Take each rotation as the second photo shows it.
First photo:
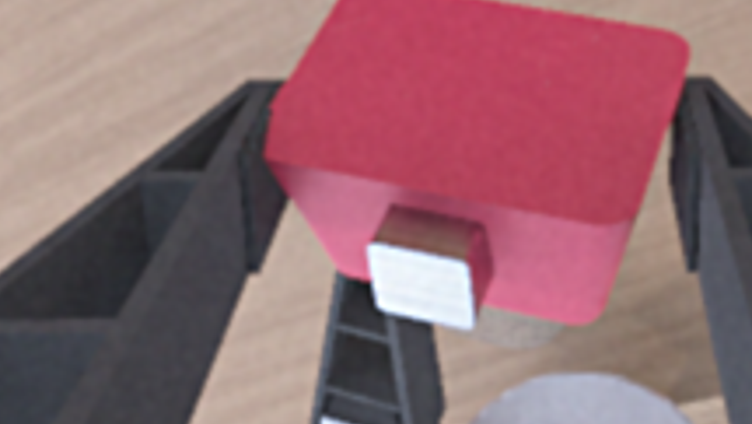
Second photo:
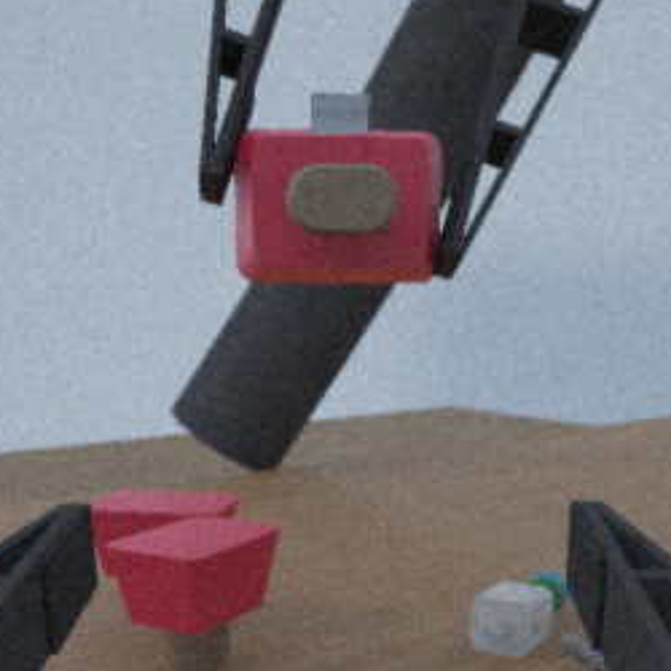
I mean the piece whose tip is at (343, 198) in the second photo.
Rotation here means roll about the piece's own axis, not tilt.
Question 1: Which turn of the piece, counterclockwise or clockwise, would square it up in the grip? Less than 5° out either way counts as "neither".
clockwise

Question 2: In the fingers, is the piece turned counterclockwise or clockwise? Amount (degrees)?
16.8° counterclockwise
